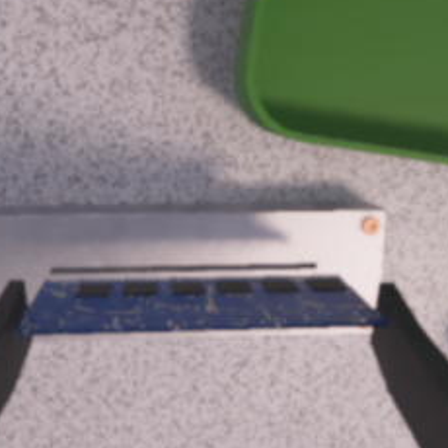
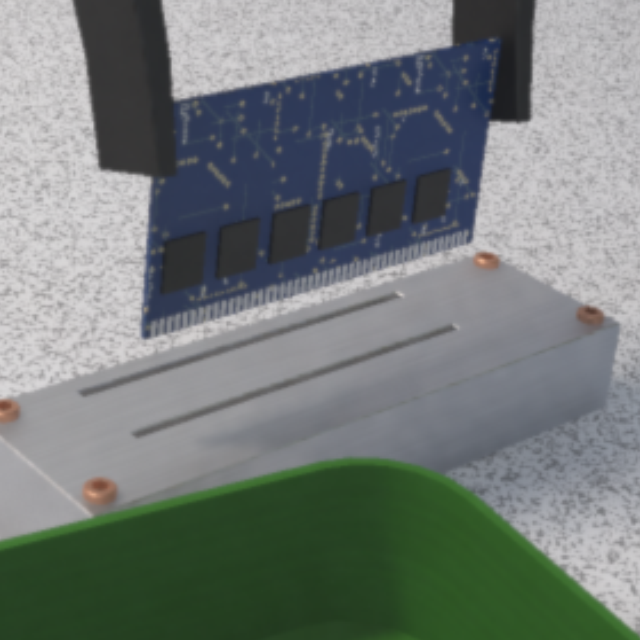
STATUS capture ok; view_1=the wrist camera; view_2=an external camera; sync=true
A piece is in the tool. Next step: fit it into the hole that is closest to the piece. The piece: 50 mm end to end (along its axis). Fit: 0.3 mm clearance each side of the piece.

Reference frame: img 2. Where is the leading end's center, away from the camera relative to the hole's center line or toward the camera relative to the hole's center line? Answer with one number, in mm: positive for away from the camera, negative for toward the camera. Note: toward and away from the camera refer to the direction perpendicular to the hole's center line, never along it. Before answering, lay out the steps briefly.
Img 2: leading end at [318, 286], hole at [307, 376]
Img 1: leading end at [193, 278], hole at [184, 268]
Let g be the gap along the axis, d the offset away from img 2's camera, and s the offset to the right in img 2
s ≈ 0.4 mm
In img 2 it looks 19.4 mm out along the axis: 0.88 g + 0.48 d = 19.4
In img 1 it looks 2.2 mm across the axis (right is positive): -0.79 d - 0.61 s = 2.2
Solving: g = 23.7 mm, d = -3.1 mm
=> -3.1
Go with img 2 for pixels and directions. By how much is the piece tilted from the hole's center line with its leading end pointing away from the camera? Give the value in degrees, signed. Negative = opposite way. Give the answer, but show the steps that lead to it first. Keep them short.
If it were straight, the piece would be seen about 64° from end-on
It's seen about 64° from end-on
Its tail end leans 64 - 64 = 0°
=> 0
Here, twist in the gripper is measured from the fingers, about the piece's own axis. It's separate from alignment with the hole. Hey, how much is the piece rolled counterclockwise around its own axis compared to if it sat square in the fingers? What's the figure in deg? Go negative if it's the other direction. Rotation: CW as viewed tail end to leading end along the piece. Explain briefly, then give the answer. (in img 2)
Across its leading end, its midline runs from [152, 336] to [462, 243]
Square in the fingers, that would run from [150, 335] to [463, 244]
So it's rolled about 1° counterclockwise
=> 1
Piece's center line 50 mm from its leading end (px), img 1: [203, 328]
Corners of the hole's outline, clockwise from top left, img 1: [55, 268], [311, 263], [311, 269], [55, 274]
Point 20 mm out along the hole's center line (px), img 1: [187, 283]
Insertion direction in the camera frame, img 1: [-0.05, -0.25, 0.97]
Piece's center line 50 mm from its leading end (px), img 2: [342, 70]
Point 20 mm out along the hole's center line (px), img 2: [315, 296]
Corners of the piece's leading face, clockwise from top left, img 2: [149, 334], [460, 242], [464, 245], [154, 338]
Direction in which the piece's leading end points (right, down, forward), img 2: [-0.09, 0.92, 0.38]
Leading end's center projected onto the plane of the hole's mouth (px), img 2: [308, 383]
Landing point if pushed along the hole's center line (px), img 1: [189, 261]
